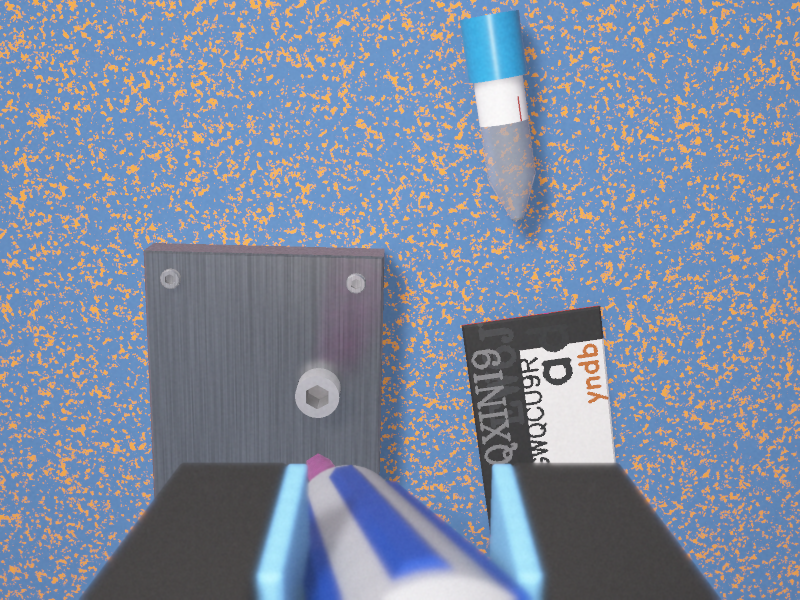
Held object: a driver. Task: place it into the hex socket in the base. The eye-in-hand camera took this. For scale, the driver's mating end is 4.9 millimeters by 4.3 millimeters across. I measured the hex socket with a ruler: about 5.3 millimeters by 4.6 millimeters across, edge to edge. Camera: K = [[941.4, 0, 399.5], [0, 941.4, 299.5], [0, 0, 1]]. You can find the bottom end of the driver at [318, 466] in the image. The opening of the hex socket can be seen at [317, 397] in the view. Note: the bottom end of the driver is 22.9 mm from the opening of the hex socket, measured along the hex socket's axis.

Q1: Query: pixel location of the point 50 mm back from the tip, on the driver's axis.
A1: [339, 504]
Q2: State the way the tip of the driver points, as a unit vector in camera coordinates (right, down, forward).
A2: [-0.14, 0.08, 0.99]
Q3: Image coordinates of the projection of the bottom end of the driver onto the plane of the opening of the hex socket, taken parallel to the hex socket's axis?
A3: [327, 420]
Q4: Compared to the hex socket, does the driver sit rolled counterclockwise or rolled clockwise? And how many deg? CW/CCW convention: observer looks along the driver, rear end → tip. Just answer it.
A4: Counterclockwise, 1°
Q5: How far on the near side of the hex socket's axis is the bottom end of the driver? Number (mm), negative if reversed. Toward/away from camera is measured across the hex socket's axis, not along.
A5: -4.4
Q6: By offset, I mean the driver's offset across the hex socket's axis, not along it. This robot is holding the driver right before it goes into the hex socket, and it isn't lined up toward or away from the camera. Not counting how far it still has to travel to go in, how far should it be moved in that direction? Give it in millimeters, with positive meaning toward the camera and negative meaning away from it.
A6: +4.4 mm
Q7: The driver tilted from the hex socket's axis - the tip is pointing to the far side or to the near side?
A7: Far side
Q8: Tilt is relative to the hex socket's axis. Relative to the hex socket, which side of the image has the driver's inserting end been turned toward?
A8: Left
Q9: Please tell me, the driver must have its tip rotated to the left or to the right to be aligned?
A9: To the right.
